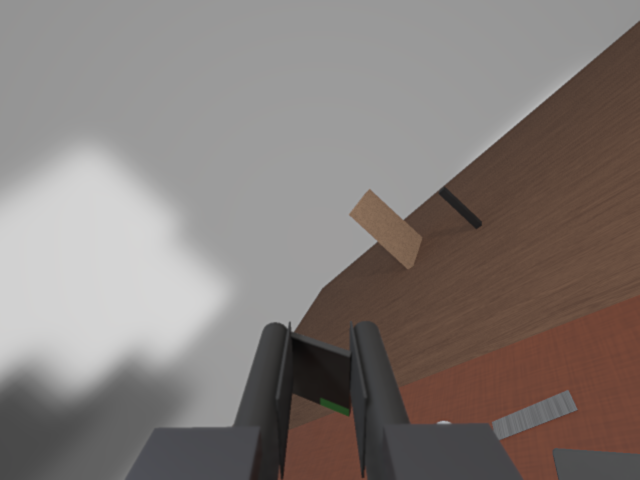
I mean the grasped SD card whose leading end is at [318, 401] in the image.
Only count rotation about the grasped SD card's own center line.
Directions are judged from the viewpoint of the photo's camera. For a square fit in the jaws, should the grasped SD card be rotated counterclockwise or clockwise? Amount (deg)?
Counterclockwise, 25°

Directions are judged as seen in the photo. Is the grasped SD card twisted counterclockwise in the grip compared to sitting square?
No

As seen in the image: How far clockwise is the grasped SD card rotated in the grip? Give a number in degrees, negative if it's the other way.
25
